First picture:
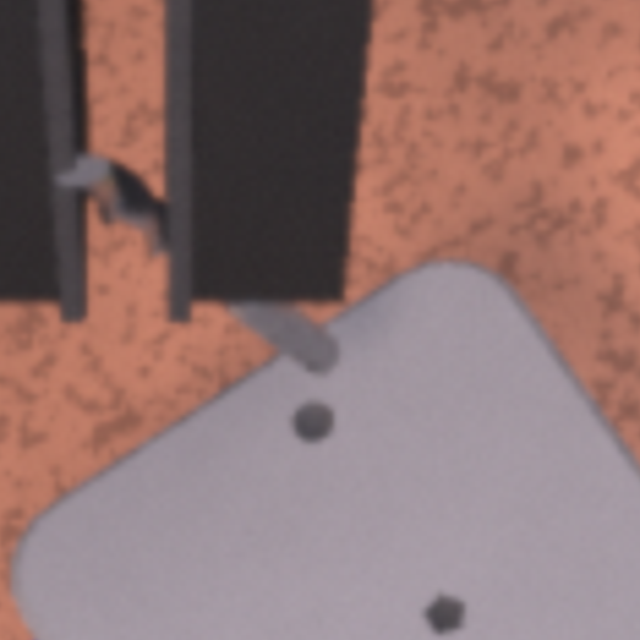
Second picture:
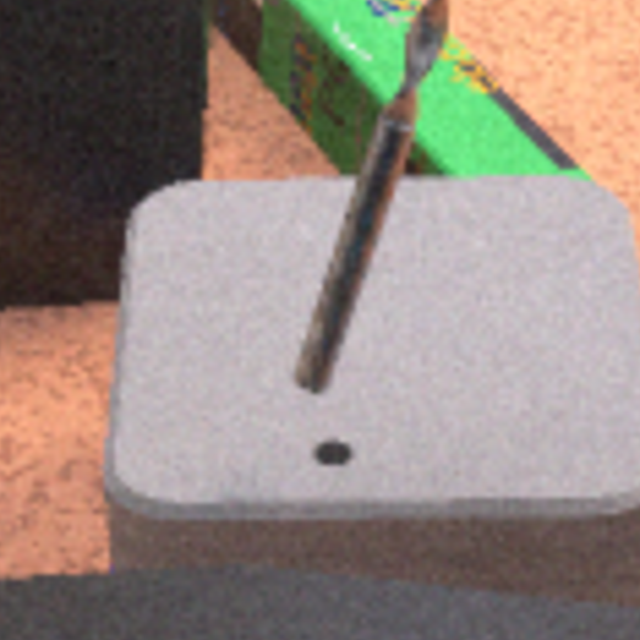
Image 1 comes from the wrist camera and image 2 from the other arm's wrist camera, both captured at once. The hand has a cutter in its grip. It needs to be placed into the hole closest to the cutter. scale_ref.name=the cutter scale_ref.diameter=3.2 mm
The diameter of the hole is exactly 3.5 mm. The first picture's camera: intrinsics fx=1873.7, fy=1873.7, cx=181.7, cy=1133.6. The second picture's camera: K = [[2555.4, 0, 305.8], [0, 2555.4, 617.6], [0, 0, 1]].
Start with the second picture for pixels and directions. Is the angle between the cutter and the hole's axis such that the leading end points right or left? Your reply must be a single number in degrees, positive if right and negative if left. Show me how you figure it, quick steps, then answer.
Leading end at (309, 385)
30 mm back along its center line: (419, 55)
If it were straight, that would be at (301, 69)
The difference has a component of 119.6 px right
At about 12.93 px/mm, that's 119.6 / 12.93 = 9.2 mm
Its rear end leans asin(9.2 / 30) = 18° that way, so its leading end points left
Answer: -18
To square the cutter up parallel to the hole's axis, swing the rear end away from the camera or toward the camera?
Toward
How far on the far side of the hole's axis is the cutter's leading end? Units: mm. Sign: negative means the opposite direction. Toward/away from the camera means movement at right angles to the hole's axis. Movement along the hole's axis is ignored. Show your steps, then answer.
The second picture: leading end at (309, 385), hole at (332, 453)
The first picture: leading end at (321, 354), hole at (313, 421)
Let g be the gap along the axis, d the offset away from the second picture's camera, and s the offset to the right in the second picture
s ≈ -1.9 mm
In the second picture it looks 5.8 mm out along the axis: 0.78 g + 0.62 d = 5.8
In the first picture it looks 4.8 mm out along the axis: 0.46 g - 0.81 d - 0.37 s = 4.8
Solving: g = 7.9 mm, d = -0.6 mm
Answer: -0.6
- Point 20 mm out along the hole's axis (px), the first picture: (293, 289)
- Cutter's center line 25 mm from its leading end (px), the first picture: (235, 288)
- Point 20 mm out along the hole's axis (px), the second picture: (329, 260)
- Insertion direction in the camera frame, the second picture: [0.02, 0.74, 0.67]
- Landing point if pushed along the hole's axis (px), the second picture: (311, 458)
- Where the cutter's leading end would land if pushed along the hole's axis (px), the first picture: (328, 403)
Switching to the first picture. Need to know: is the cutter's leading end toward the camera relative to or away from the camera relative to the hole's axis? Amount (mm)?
1.4 mm away
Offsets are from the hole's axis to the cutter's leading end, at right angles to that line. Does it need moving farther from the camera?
No.
